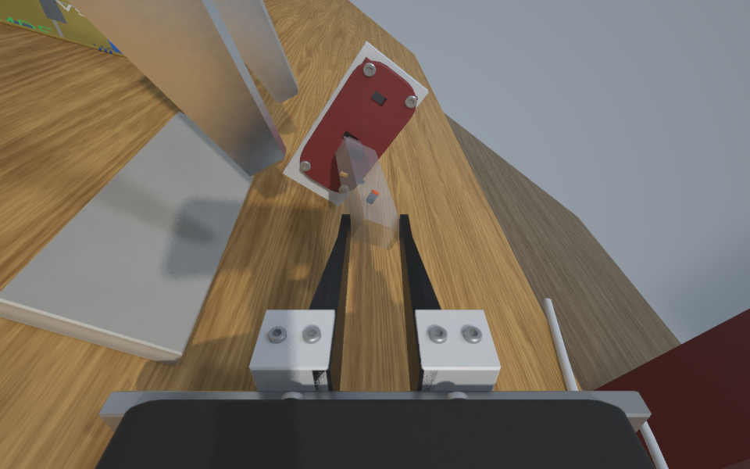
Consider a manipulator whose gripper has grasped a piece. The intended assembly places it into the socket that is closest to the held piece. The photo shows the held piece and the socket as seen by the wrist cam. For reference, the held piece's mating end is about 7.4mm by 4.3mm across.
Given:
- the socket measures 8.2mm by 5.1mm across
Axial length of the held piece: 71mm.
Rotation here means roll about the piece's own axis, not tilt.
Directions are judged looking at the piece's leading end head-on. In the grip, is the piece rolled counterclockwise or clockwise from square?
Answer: Counterclockwise
